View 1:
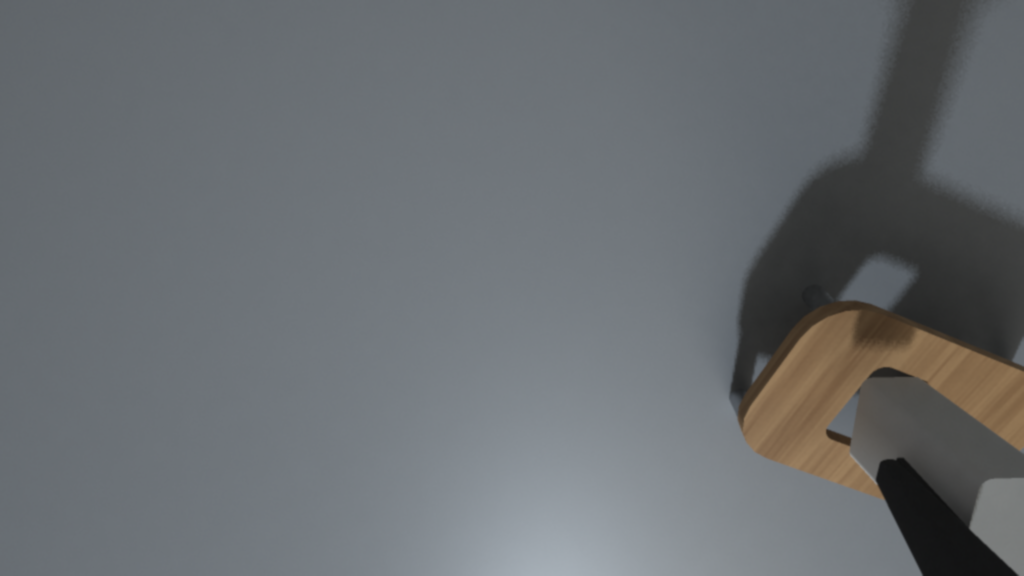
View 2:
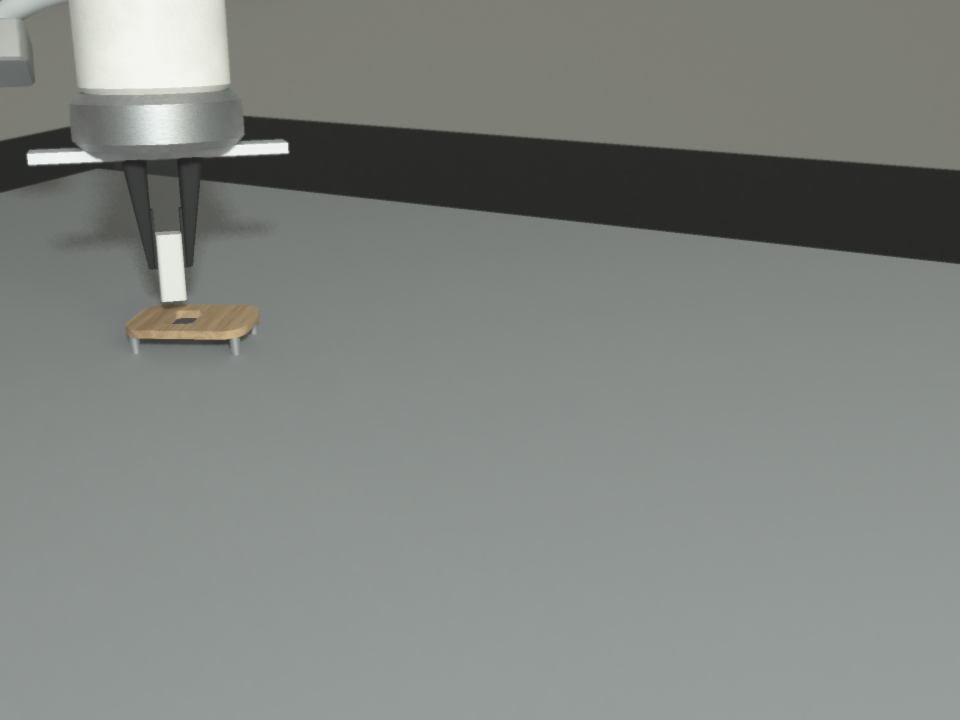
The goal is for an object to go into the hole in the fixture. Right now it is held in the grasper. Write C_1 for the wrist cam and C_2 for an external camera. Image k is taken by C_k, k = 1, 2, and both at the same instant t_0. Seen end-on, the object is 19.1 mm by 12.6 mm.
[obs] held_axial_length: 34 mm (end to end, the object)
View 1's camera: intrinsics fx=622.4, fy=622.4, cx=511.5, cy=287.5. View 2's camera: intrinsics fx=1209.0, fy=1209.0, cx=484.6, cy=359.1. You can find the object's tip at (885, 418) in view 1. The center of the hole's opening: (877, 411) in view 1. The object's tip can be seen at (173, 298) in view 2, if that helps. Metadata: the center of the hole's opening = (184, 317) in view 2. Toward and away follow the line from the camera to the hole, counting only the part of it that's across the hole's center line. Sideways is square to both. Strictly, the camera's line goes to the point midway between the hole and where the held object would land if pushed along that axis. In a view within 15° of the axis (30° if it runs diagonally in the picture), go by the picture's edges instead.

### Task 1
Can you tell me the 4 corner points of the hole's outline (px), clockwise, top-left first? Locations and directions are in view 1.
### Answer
(879, 362), (938, 385), (875, 455), (820, 435)
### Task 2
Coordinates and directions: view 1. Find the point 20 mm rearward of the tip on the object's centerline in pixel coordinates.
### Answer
(950, 477)
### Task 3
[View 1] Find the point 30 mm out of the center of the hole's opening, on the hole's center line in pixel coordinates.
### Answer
(959, 516)
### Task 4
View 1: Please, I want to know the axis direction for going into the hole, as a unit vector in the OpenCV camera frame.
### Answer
[0.03, -0.46, 0.89]
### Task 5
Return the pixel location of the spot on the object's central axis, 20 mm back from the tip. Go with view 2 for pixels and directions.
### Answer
(170, 259)
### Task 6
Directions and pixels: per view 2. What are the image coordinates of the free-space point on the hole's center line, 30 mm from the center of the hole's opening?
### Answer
(177, 260)
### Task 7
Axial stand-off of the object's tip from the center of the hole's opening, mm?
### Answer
8.9 mm
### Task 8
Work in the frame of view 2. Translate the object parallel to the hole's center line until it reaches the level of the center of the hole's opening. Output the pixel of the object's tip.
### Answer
(175, 315)
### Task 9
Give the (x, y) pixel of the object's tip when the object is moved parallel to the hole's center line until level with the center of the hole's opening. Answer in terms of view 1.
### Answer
(864, 392)
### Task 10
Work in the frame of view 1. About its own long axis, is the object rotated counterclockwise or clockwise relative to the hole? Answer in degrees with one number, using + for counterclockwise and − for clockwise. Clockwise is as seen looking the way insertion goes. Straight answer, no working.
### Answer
23
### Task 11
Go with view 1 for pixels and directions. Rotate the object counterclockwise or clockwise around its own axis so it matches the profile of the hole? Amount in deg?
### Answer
23° clockwise
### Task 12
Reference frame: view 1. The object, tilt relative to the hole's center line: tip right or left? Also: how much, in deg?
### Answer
7° left
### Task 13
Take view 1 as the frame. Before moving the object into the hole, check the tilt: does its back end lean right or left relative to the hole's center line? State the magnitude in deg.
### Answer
7° right
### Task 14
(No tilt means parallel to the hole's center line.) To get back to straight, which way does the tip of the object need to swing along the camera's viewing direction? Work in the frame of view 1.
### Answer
Toward the camera
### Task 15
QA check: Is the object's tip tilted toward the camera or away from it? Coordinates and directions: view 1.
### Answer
The tip is tilted 5° away from the camera.
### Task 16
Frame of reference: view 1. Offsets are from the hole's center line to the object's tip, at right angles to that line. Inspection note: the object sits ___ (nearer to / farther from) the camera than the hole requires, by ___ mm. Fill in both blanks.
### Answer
Nearer to, 6.5 mm
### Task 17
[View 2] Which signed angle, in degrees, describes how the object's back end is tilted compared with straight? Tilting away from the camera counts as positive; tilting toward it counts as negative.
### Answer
+9°
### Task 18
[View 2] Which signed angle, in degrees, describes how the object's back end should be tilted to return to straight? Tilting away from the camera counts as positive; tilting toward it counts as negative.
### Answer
-9°
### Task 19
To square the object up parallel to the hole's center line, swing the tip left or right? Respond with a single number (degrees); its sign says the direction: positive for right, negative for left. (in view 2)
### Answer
2
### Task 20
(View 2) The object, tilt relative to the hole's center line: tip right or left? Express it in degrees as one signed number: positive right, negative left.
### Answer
-2
